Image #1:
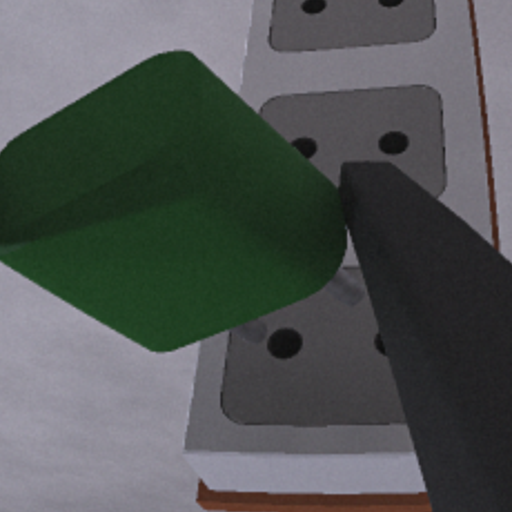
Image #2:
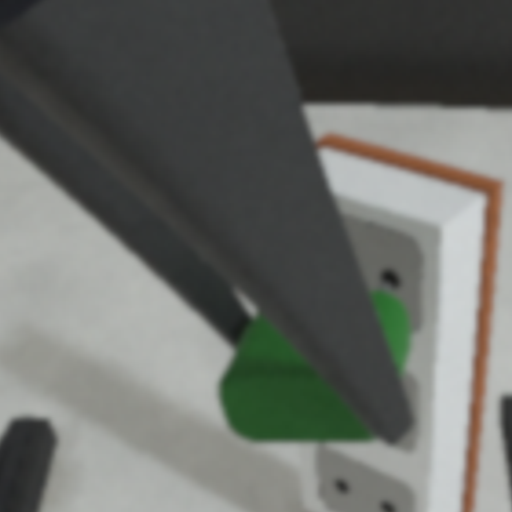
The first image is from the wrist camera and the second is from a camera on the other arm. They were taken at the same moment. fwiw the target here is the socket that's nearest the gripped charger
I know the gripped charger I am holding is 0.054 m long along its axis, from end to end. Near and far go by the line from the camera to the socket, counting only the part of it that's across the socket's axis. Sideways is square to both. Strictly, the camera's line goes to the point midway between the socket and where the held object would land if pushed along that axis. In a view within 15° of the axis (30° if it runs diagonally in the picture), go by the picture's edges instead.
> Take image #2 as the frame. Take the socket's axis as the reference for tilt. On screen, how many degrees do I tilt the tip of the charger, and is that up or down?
14.8°, down
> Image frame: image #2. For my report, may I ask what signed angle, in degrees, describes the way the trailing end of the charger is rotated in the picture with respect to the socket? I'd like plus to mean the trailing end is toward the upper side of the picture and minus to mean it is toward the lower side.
-14.8°
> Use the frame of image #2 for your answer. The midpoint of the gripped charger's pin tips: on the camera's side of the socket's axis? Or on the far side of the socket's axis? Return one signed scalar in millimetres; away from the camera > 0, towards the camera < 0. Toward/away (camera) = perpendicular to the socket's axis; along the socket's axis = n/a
-3.1
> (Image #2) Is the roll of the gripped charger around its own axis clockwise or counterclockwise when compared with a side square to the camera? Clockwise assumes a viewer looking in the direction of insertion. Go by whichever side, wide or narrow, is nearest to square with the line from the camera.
counterclockwise
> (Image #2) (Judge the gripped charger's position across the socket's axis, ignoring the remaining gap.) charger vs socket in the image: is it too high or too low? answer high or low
low
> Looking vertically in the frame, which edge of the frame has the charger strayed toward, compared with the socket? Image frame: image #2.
The bottom edge
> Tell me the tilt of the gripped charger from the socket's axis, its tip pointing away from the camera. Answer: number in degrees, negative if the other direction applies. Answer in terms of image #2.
19.0
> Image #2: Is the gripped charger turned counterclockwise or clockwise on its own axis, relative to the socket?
counterclockwise
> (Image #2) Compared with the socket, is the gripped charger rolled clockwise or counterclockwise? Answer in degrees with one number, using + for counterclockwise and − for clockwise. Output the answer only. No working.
9.6
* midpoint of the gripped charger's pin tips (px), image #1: [305, 315]
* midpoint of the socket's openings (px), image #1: [338, 342]
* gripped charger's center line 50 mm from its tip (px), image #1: [96, 165]
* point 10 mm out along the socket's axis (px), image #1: [330, 315]
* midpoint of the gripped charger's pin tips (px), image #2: [349, 290]
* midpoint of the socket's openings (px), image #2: [361, 269]
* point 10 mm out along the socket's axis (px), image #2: [340, 285]
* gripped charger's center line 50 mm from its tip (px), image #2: [304, 399]
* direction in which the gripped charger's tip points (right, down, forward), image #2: [0.16, -0.60, 0.79]
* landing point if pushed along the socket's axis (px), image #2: [373, 271]
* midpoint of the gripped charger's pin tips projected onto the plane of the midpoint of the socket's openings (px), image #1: [315, 345]
